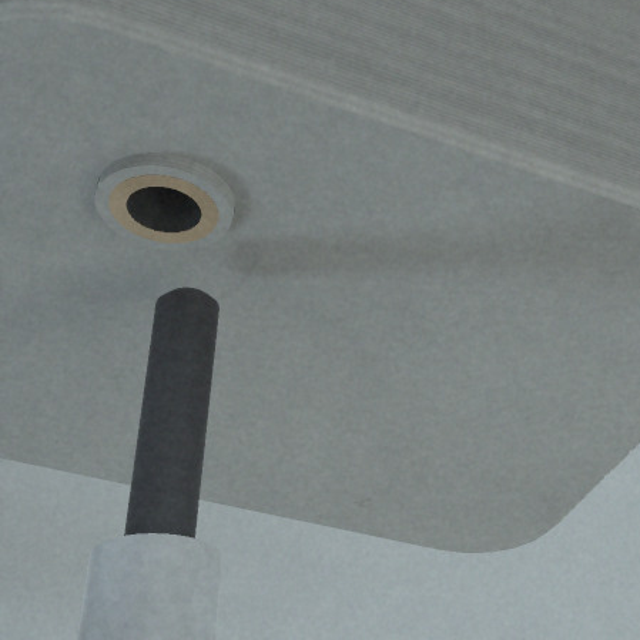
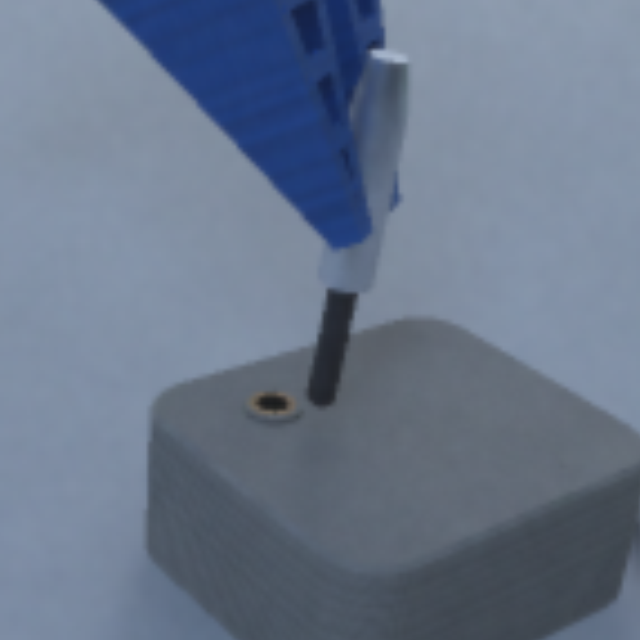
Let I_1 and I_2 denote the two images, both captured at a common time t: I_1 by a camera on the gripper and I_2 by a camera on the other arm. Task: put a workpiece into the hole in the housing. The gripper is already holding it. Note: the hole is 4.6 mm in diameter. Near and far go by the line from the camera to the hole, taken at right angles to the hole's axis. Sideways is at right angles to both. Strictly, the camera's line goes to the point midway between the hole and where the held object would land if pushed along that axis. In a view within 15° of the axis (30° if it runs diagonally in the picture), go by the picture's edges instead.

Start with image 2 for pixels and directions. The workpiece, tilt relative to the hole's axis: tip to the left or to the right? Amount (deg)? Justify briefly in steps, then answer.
Tip at (319, 401)
30 mm back along its center line: (362, 194)
If it were straight, that would be at (338, 191)
The difference has a component of 24.8 px to the right
At about 7.93 px/mm, that's 24.8 / 7.93 = 3.1 mm
Its tail end leans asin(3.1 / 30) = 6° that way, so its tip points to the left
Final answer: left, 6 degrees
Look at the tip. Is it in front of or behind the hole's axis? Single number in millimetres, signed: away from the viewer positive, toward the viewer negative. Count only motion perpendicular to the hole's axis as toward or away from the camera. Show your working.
Image 2: tip at (319, 401), hole at (272, 403)
Image 1: tip at (188, 298), hole at (164, 209)
Let g be the gap along the axis, d the offset away from image 2's camera, and s the offset to the right in image 2
s ≈ 6.4 mm
In image 2 it looks 0.7 mm out along the axis: 0.87 g + 0.49 d - 0.01 s = 0.7
In image 1 it looks 5.4 mm out along the axis: 0.78 g - 0.43 d + 0.46 s = 5.4
Solving: g = 2.0 mm, d = -2.0 mm
Final answer: -2.0
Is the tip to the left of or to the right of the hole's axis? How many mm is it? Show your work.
Tip at (319, 401), hole at (272, 403)
Gap along the axis ≈ 2.0 mm
Pushed straight in, it lands at (318, 415)
Its miss has a component of 46.7 px to the right
Scale that way ≈ 7.33 px/mm
Offset = 46.7 / 7.33 = 6.4 mm
Final answer: right, 6.4 mm
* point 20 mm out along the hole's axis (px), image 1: (96, 488)
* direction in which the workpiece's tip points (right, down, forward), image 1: [-0.09, -0.82, 0.57]
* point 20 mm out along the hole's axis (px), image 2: (282, 268)
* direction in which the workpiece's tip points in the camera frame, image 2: [-0.11, 0.87, 0.48]
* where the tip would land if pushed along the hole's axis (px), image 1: (193, 274)
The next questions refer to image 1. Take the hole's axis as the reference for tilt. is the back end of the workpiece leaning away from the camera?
yes
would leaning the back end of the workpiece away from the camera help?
no
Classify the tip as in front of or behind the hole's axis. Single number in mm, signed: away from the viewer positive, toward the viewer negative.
6.2
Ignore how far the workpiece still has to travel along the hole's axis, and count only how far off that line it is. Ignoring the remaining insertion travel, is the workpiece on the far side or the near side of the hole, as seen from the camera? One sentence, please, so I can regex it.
It is on the far side.
